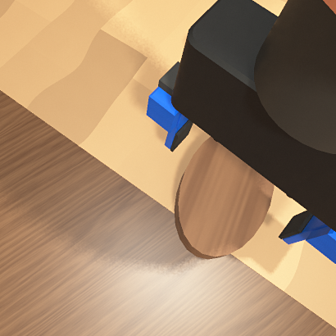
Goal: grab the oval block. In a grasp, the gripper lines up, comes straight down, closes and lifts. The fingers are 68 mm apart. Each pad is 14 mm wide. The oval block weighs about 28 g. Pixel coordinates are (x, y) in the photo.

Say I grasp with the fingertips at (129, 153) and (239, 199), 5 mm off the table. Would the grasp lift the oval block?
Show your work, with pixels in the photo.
Way in: a finger hits the oval block at (242, 206).
Answer: No.
